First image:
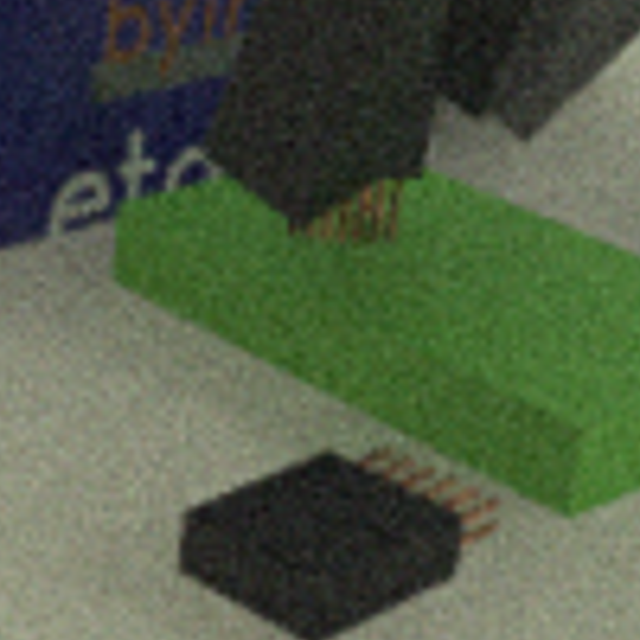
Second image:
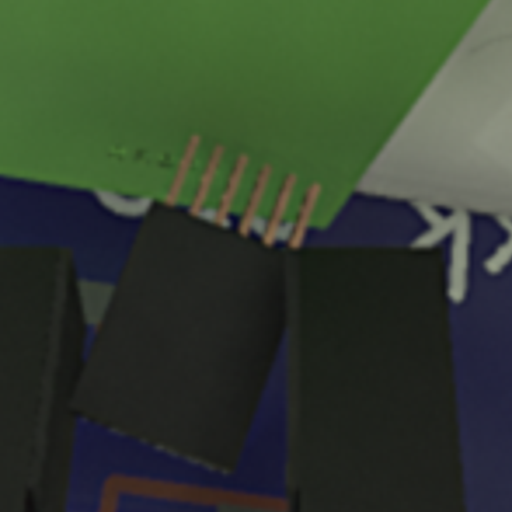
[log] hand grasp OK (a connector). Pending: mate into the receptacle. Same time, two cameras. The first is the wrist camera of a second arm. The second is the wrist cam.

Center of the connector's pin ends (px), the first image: (341, 238)
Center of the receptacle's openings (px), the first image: (323, 213)
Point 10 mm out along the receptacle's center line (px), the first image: (332, 131)
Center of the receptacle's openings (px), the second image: (177, 163)
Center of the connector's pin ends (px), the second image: (254, 163)
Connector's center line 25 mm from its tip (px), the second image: (160, 408)
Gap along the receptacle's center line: 1.7 mm
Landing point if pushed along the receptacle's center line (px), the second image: (256, 147)
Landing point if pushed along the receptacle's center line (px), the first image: (339, 253)
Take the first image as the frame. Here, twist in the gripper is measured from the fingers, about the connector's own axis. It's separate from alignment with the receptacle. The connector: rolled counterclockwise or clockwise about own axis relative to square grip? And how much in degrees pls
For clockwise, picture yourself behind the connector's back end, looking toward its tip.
Clockwise, 11.1°
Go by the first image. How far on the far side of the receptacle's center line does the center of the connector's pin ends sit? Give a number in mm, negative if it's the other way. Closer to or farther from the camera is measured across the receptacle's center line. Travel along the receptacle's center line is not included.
-11.4
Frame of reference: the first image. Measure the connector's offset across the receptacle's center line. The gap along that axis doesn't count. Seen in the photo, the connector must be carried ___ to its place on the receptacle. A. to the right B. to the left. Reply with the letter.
B
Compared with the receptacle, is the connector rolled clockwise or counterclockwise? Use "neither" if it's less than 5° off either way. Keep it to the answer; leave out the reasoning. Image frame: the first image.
neither
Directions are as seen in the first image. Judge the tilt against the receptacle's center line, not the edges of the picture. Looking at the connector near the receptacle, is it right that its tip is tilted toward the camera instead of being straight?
Yes
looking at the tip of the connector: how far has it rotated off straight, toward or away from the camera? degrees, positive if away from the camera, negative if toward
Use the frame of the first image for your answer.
-13.2°
